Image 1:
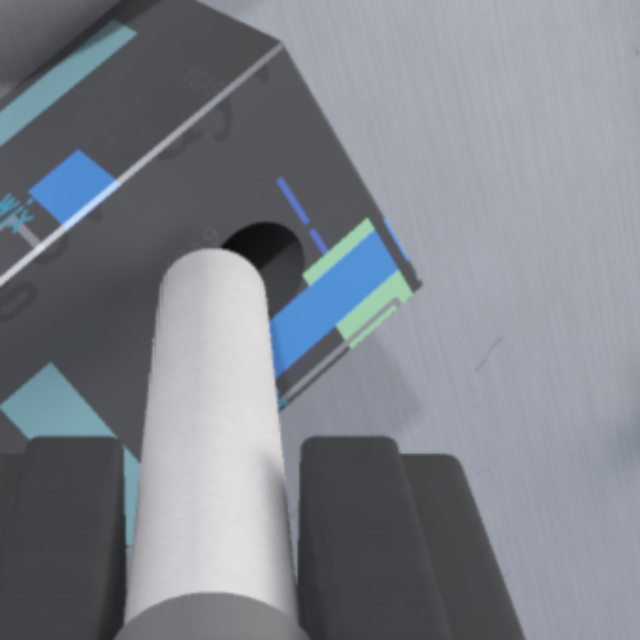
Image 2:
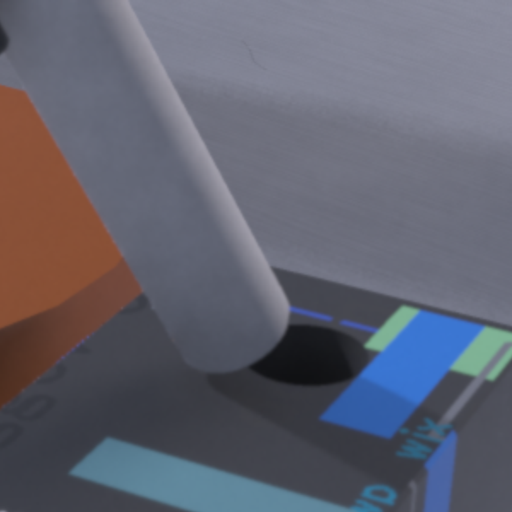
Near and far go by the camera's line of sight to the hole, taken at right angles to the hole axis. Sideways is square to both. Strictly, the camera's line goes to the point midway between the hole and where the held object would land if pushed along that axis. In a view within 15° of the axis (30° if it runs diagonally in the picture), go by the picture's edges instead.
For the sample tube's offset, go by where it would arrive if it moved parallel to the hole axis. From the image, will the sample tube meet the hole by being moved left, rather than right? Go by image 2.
No

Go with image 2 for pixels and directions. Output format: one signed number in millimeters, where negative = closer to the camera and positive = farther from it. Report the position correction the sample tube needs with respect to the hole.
3.7

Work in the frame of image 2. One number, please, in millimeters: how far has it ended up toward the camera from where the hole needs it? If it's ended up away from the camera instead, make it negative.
+3.7 mm

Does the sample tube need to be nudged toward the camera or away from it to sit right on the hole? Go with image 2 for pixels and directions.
Away from it

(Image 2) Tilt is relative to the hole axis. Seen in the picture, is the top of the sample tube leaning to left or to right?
left

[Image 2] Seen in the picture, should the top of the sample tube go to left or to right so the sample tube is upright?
right

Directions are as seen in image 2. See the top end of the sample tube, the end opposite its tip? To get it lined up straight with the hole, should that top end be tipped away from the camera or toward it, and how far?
Away from the camera, 12 degrees.
